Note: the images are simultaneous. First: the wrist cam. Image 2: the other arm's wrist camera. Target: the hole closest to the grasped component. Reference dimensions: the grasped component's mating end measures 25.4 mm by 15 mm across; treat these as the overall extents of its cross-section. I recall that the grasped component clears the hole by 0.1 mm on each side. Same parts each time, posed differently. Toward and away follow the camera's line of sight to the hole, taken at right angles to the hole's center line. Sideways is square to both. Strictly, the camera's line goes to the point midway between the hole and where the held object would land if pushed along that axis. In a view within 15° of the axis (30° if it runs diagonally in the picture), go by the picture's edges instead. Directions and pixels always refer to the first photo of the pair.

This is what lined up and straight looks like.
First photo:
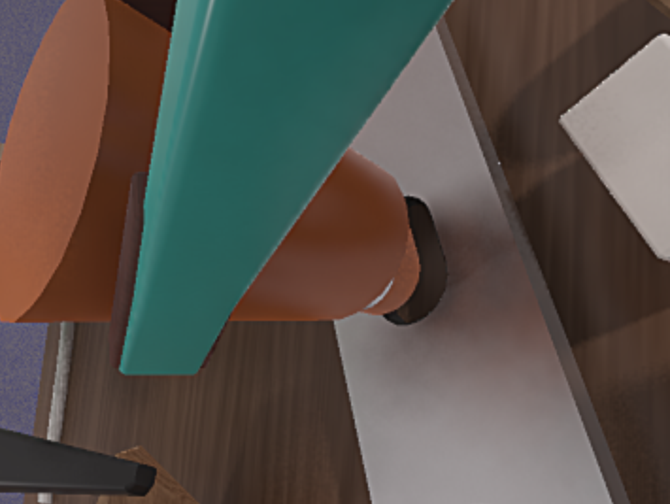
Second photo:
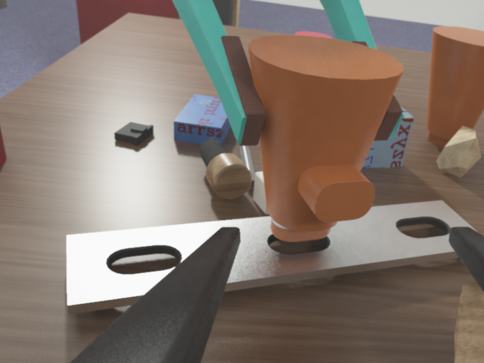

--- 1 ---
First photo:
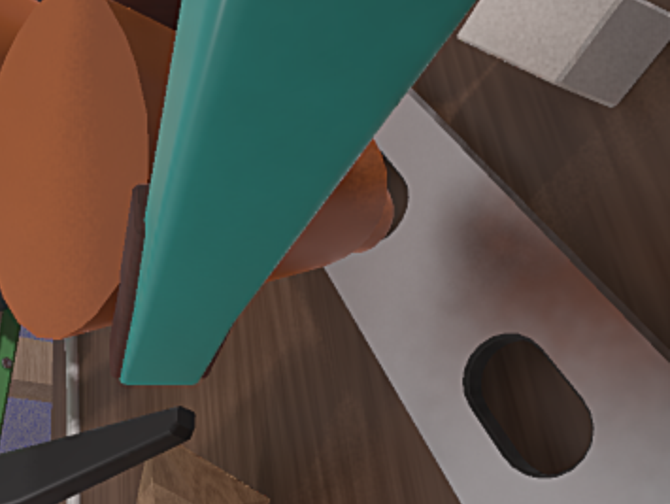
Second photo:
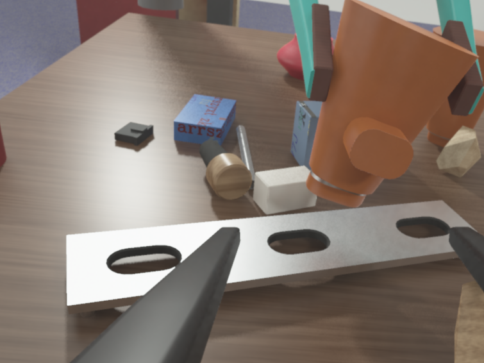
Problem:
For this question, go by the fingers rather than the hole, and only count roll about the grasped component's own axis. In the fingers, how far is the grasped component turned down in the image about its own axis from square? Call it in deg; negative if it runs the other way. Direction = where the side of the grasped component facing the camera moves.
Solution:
0

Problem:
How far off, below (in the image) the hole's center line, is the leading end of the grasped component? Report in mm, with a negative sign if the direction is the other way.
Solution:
1.1

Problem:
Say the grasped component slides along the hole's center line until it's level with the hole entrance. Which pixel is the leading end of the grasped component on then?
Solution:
(417, 213)

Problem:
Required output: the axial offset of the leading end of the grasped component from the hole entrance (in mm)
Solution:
17.7 mm

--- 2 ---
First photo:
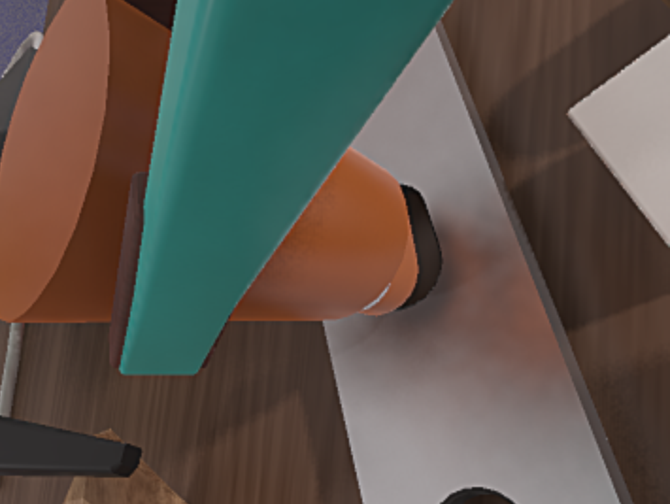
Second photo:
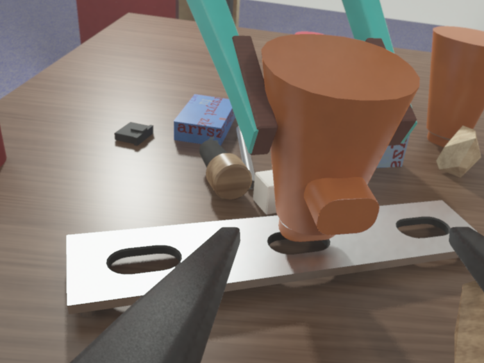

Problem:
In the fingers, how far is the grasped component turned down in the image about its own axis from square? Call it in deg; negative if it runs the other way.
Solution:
5

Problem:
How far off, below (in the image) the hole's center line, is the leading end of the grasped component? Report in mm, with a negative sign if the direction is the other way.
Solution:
2.1

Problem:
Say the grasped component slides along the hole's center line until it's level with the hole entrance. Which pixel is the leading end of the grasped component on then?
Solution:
(400, 260)

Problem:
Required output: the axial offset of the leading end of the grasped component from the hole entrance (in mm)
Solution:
5.4 mm

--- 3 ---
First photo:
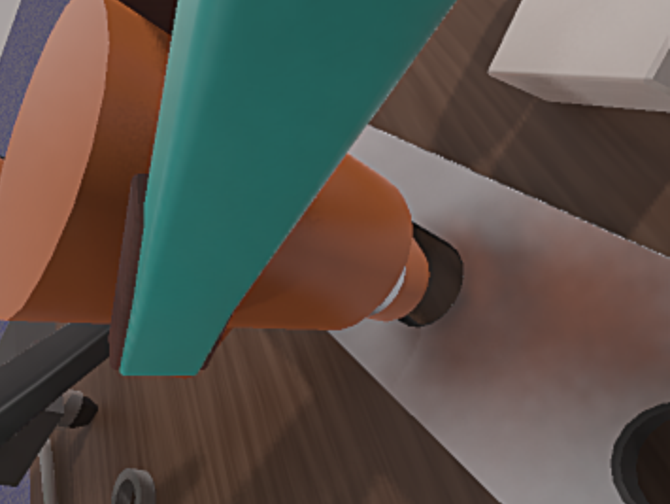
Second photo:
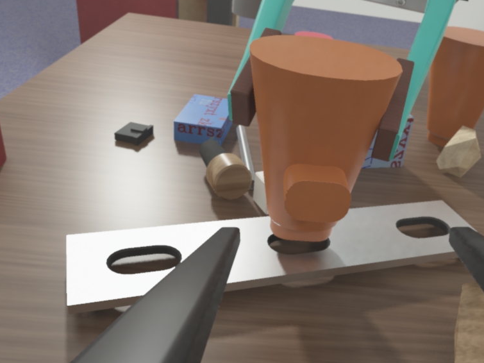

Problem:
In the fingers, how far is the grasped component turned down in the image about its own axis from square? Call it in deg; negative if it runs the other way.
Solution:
-16

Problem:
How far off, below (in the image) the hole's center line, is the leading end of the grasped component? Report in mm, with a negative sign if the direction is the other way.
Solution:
-0.1

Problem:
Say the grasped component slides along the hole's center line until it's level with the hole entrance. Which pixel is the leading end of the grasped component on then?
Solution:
(406, 271)

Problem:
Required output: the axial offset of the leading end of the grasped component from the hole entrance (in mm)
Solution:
5.1 mm

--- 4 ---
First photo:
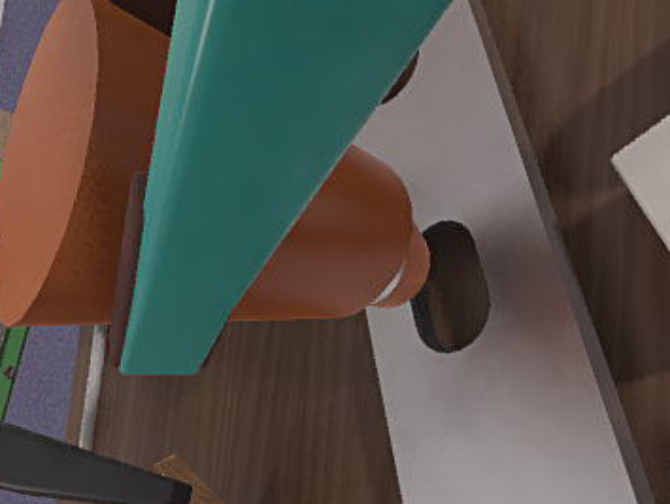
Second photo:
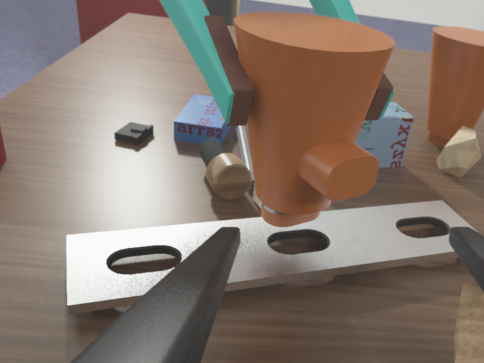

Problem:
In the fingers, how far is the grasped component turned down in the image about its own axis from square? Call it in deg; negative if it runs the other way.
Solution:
-10

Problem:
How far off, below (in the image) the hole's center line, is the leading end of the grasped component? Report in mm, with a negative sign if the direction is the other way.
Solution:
-4.3

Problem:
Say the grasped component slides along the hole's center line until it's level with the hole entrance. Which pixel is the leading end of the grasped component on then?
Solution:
(441, 262)

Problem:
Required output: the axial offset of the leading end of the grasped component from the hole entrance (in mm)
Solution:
13.0 mm
